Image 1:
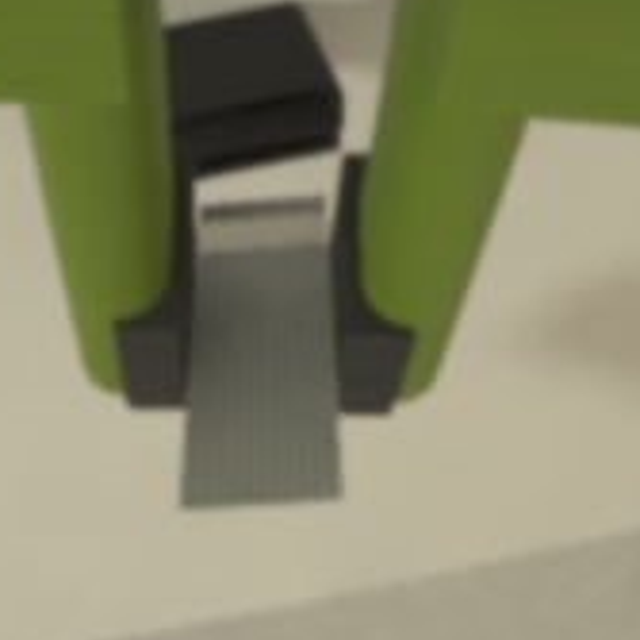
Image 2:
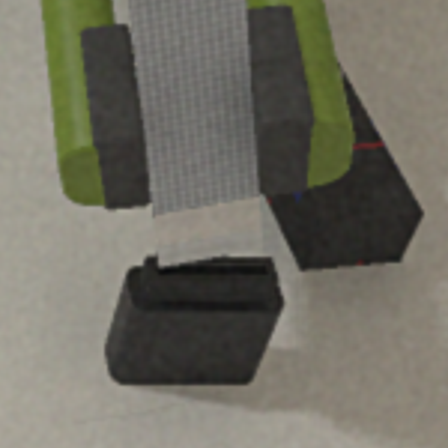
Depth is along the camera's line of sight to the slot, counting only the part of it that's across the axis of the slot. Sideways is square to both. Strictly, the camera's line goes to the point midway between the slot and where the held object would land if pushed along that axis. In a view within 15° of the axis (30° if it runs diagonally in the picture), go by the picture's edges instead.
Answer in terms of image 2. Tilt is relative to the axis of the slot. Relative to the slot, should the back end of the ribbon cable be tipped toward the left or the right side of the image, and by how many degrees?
Toward the right side, 17 degrees
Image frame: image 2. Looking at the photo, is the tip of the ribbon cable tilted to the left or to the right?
To the right.
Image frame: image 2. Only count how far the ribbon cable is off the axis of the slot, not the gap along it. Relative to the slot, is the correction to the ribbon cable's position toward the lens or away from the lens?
Away from the lens
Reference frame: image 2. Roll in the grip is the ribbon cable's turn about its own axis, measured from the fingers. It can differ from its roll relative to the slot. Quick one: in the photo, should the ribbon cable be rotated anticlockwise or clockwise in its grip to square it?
It should be rotated clockwise in its grip.
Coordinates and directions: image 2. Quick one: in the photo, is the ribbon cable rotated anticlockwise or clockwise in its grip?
It's rotated anticlockwise in its grip.
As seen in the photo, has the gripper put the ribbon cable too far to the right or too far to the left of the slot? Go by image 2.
It has put it too far to the left.
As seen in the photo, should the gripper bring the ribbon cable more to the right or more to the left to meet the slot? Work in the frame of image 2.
It should bring it more to the right.
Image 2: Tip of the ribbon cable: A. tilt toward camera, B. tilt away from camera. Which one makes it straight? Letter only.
B
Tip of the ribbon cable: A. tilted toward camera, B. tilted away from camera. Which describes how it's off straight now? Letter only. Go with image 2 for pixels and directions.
A
